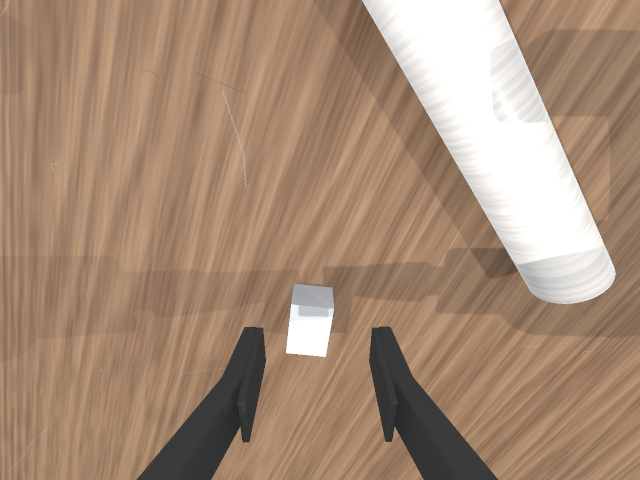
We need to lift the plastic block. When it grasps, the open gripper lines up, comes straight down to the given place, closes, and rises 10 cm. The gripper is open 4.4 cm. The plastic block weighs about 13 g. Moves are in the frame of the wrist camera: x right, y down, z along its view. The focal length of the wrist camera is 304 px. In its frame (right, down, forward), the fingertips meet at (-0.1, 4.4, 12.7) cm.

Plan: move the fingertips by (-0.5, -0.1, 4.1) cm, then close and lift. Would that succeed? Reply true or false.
true

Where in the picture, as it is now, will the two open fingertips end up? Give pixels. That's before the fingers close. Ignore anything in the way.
(269, 317) and (349, 317)
